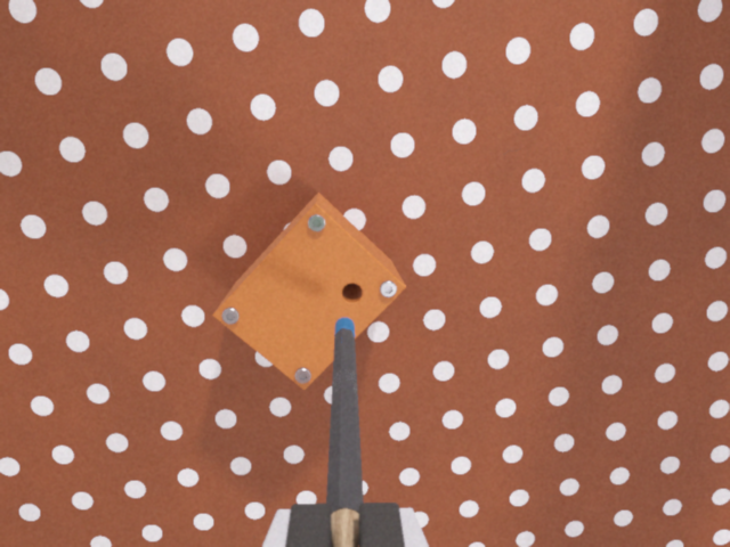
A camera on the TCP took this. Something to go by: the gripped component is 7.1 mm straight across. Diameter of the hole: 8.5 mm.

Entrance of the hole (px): [352, 293]
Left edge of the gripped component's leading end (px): [337, 326]
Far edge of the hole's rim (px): [353, 303]
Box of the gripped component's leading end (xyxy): [337, 318, 351, 331]
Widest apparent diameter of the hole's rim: 21 px
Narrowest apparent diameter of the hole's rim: 20 px
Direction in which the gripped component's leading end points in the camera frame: [-0.02, -0.27, 0.96]
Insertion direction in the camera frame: [-0.05, -0.25, 0.97]
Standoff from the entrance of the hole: 26.3 mm
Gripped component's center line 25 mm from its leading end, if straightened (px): [347, 352]
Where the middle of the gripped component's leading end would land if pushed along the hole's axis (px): [342, 303]

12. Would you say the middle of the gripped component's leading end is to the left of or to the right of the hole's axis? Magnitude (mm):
4.4 mm left

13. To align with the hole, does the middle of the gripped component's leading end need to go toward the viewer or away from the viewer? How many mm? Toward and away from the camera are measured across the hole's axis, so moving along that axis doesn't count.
4.0 mm toward

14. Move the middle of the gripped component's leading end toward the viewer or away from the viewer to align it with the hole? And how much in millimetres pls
4.0 mm toward

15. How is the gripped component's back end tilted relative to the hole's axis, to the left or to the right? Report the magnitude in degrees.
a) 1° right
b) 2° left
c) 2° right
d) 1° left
b

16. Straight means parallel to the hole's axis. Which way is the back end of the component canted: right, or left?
It's canted left.
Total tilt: 2°
